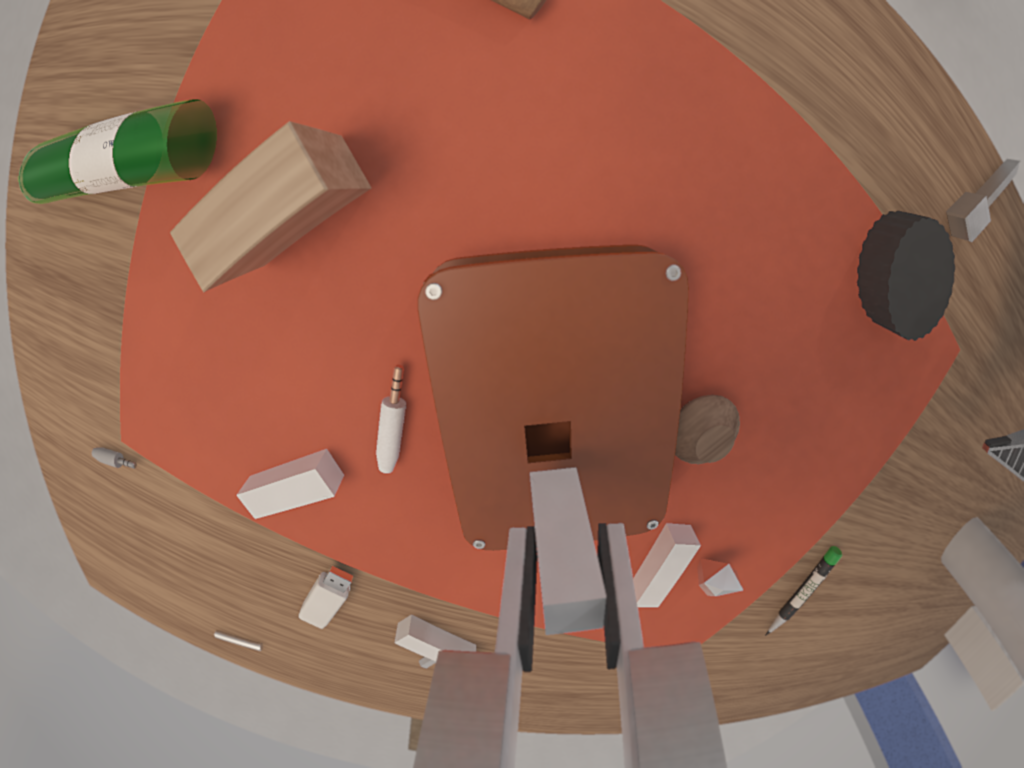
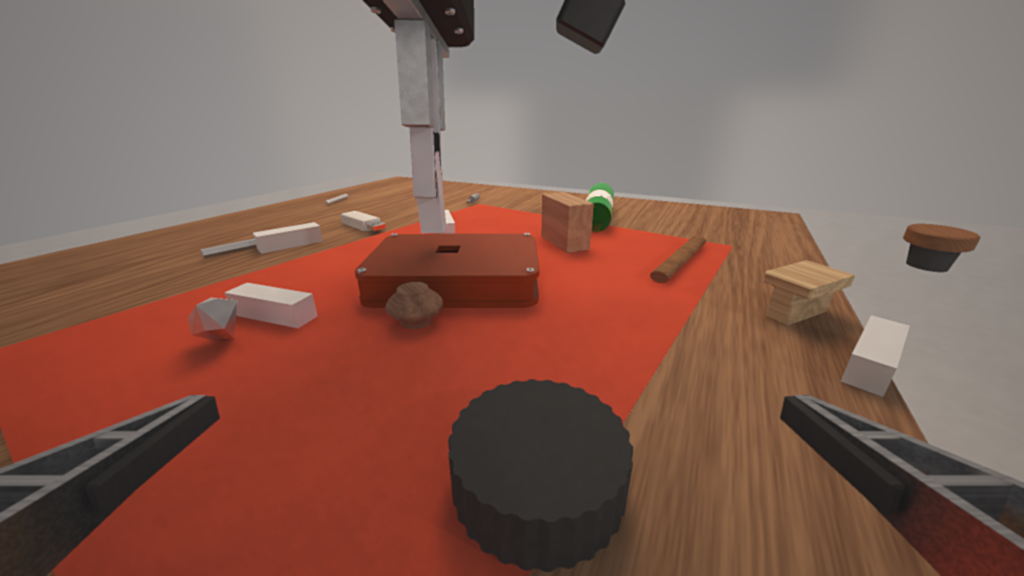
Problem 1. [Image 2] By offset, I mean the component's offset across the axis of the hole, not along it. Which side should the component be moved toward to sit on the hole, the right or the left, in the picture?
right

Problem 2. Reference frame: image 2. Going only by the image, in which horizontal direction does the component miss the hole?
Leftward

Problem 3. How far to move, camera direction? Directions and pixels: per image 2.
1.6 mm toward the camera.

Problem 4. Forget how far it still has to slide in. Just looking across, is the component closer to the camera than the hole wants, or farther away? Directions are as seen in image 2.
farther away
